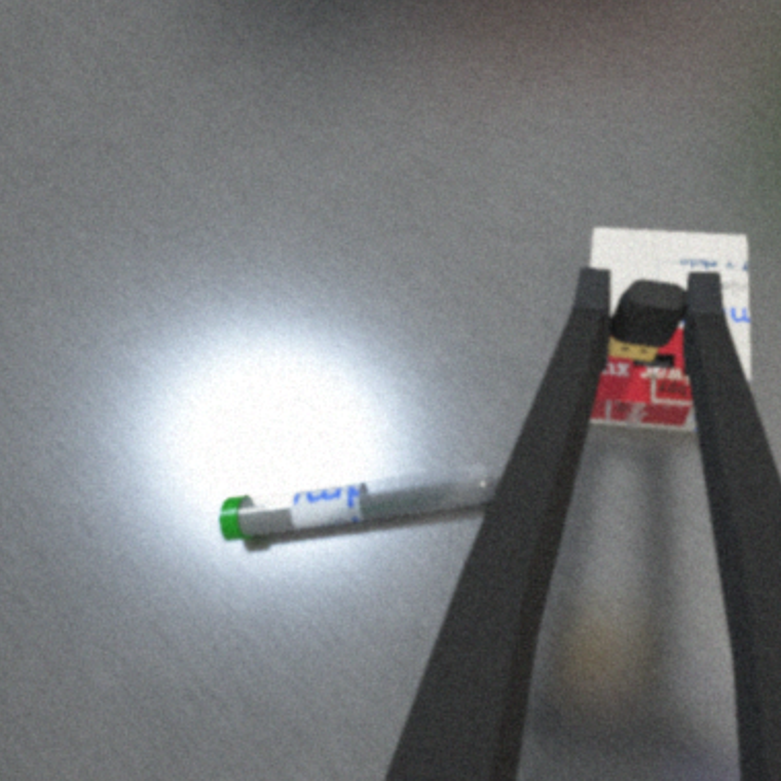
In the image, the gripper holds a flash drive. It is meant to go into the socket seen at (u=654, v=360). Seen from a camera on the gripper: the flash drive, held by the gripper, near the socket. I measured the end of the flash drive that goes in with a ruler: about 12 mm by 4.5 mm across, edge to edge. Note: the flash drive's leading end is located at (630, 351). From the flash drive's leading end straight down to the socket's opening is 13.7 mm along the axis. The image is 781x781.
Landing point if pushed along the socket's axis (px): (628, 369)
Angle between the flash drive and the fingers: 68 deg
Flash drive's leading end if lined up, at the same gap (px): (658, 341)
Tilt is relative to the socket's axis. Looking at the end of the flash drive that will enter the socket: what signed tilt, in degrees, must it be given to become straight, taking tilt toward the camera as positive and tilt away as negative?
-4°
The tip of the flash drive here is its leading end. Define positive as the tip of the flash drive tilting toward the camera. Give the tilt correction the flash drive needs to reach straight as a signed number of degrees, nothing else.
-4
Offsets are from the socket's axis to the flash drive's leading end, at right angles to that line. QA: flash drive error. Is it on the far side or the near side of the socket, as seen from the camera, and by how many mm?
Near side, 4 mm
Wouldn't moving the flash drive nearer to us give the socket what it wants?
No
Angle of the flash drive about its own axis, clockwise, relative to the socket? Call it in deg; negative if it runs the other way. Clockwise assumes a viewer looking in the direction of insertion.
0
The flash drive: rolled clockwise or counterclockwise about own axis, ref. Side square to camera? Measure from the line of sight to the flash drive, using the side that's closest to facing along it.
Counterclockwise
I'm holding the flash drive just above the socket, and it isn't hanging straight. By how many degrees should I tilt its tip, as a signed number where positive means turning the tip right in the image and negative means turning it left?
8°
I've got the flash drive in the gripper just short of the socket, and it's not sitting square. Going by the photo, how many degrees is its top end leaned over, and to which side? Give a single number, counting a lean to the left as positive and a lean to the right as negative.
-8°
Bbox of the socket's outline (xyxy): [632, 351, 675, 369]
